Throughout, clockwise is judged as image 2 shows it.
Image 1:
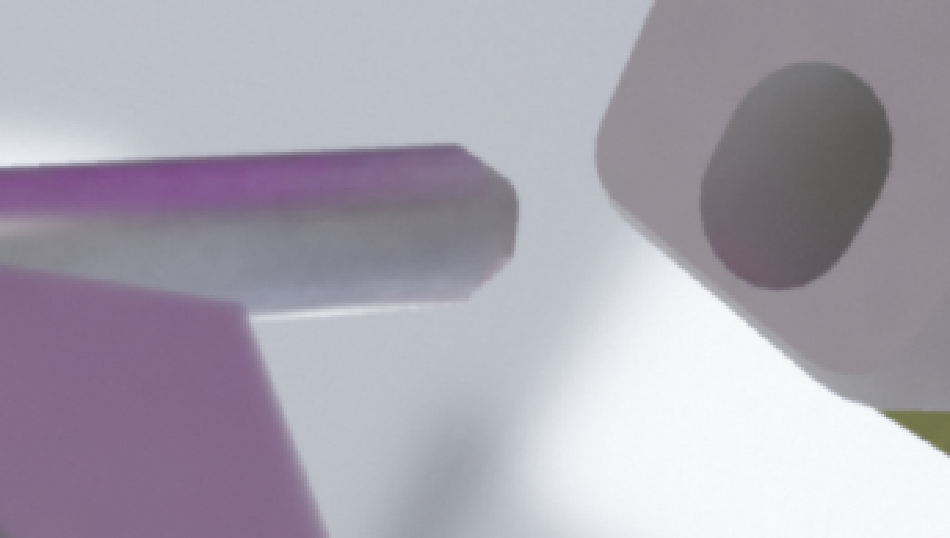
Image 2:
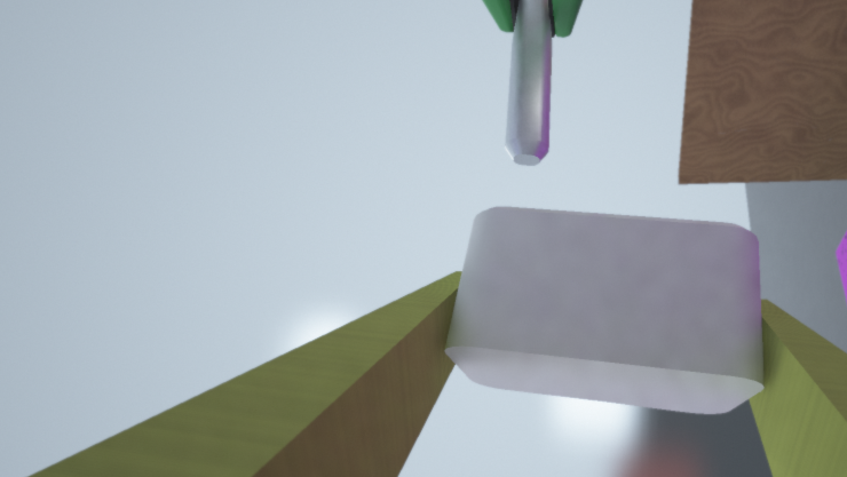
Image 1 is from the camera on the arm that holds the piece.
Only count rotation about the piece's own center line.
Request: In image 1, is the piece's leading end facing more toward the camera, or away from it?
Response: Away
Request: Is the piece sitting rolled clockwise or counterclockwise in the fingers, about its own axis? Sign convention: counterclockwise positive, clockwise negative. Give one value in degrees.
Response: -14
